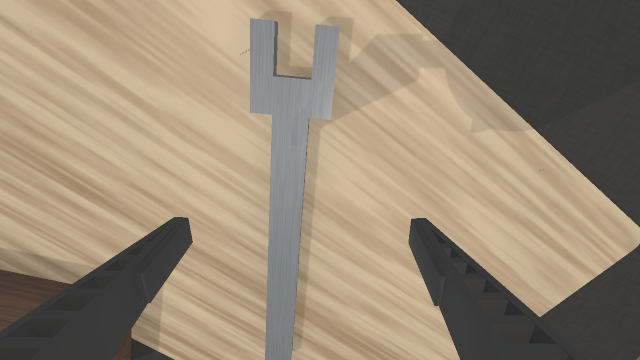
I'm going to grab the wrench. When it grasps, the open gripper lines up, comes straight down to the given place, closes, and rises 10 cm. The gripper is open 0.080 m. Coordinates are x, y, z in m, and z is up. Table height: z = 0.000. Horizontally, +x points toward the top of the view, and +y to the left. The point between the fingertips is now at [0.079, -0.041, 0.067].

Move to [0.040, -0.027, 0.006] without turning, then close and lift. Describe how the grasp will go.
It's held firmly, and lifts cleanly.

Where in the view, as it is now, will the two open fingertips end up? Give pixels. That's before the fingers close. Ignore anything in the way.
[218, 233] and [353, 233]

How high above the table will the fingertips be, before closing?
0.006 m

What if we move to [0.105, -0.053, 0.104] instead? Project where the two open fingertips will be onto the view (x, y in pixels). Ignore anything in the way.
[160, 216] and [512, 218]

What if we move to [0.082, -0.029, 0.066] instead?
[159, 221] and [375, 222]
